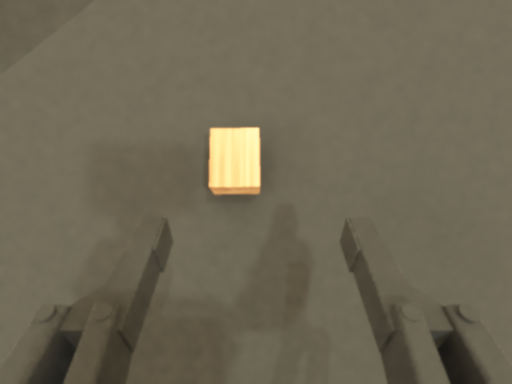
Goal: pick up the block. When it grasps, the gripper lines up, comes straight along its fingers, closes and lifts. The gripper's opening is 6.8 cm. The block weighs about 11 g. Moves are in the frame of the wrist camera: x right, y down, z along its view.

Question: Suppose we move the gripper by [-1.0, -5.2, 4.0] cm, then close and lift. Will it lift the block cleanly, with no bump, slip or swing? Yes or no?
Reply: No

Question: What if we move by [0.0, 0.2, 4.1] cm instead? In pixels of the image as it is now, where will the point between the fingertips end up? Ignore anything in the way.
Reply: [256, 224]

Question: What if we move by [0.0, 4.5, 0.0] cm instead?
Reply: [256, 343]
